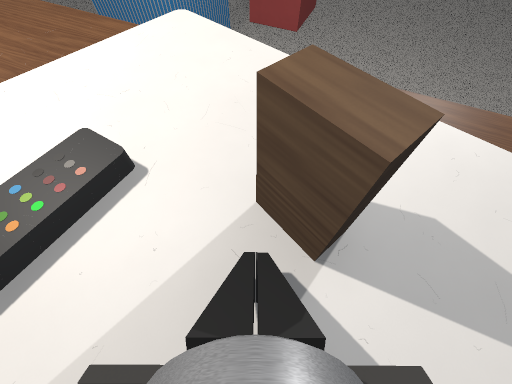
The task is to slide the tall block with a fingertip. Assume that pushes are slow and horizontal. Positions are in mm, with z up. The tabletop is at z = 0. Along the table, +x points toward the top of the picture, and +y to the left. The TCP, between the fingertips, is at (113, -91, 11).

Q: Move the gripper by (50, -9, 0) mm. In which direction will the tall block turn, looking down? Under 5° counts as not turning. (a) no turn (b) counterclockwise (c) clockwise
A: c

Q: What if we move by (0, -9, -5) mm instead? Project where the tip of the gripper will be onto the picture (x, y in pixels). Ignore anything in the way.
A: (271, 265)

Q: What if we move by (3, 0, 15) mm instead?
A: (255, 250)

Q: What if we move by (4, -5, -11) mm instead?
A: (263, 261)
